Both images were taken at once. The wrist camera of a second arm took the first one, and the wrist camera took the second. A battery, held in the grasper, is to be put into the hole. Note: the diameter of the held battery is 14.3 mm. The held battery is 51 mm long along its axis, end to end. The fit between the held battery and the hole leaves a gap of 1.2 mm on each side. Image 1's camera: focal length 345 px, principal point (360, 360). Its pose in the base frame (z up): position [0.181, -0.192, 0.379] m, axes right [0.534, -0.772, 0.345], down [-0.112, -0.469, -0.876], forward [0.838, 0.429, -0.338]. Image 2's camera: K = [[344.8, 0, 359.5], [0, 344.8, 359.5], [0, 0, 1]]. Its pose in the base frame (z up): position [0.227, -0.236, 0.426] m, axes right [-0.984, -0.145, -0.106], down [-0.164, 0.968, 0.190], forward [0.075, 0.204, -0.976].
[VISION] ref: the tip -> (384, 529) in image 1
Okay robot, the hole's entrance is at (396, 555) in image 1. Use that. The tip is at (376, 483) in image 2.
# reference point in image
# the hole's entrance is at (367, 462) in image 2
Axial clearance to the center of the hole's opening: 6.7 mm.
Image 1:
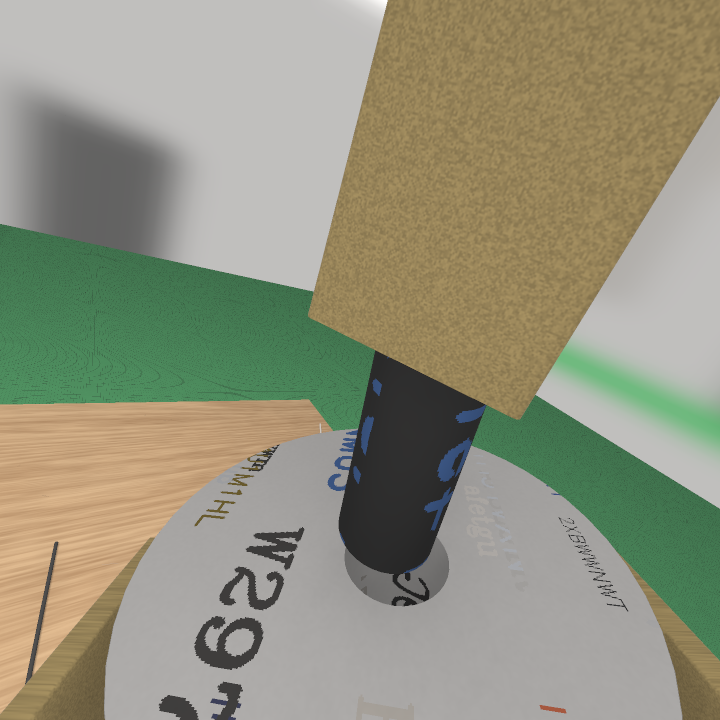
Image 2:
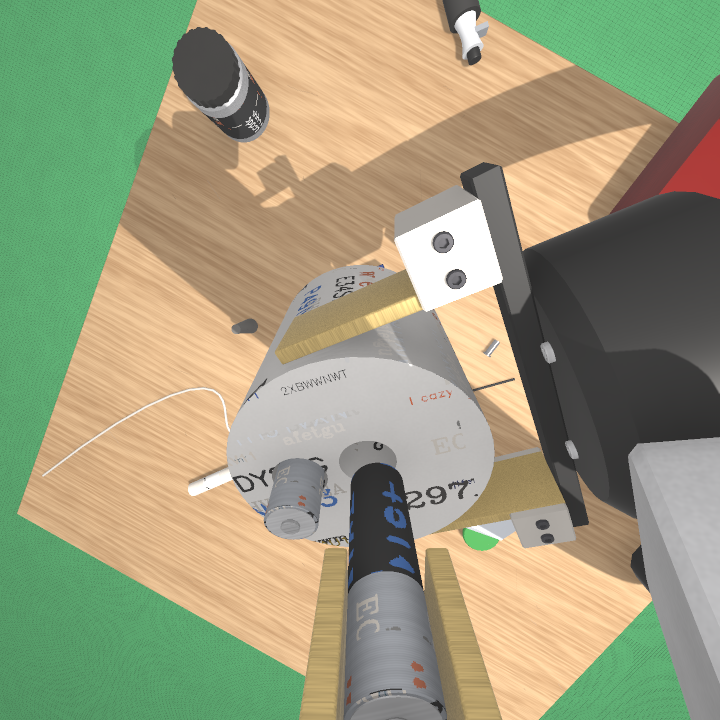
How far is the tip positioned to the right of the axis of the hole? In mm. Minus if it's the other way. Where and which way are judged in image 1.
-2
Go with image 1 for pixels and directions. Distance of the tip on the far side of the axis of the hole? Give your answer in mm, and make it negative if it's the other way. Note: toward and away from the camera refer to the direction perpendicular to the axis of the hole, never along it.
-2
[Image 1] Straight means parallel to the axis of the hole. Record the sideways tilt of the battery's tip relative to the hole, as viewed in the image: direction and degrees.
Left, 11°
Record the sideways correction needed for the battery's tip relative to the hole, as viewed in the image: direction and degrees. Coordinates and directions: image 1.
Right, 11°
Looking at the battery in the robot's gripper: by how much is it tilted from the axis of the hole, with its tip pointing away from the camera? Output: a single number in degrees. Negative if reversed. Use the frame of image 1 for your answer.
5
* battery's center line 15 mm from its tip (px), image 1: (408, 450)
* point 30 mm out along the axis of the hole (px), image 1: (403, 381)
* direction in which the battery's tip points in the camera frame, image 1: [-0.18, 0.90, 0.39]
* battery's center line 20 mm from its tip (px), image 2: (381, 544)
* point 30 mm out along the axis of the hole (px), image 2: (369, 569)
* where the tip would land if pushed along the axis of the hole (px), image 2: (376, 465)
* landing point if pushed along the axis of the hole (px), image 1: (383, 564)
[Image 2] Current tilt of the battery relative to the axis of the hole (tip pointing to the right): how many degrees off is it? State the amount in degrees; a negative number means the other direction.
-1
